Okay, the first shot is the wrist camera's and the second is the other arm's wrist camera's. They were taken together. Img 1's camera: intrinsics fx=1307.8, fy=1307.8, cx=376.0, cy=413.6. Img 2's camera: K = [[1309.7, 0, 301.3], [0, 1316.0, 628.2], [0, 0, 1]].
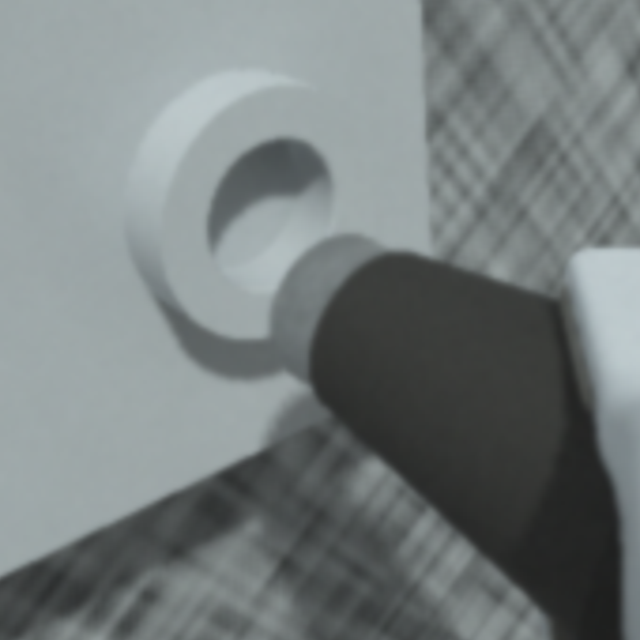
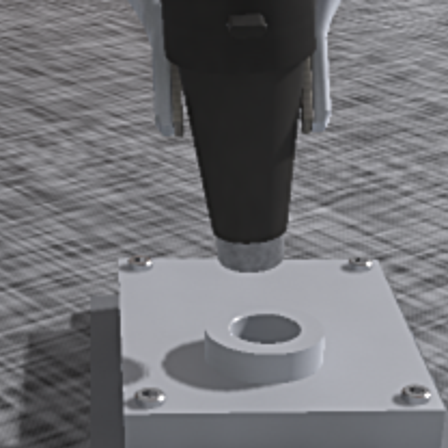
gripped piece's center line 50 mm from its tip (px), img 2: [238, 13]
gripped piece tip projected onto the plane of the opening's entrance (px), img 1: [241, 257]
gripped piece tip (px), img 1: [326, 304]
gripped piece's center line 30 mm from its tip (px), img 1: [571, 450]
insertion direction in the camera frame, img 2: [-0.05, 0.80, 0.60]
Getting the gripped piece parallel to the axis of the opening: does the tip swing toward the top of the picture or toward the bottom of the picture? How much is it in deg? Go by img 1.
down, 2°
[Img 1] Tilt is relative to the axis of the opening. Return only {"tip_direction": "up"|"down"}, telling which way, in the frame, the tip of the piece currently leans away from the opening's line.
{"tip_direction": "up"}
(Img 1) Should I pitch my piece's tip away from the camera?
Yes.
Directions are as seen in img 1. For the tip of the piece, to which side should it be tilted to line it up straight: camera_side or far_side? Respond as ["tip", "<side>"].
["tip", "far_side"]
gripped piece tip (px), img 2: [251, 258]
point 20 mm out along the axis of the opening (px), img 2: [268, 240]
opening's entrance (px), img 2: [265, 328]
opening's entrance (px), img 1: [274, 216]
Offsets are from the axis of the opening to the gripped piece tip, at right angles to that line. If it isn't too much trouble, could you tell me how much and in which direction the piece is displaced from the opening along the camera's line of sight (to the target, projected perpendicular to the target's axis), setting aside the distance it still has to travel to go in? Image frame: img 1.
1 mm toward the camera
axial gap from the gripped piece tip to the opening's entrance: 14 mm
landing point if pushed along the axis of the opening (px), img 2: [249, 320]
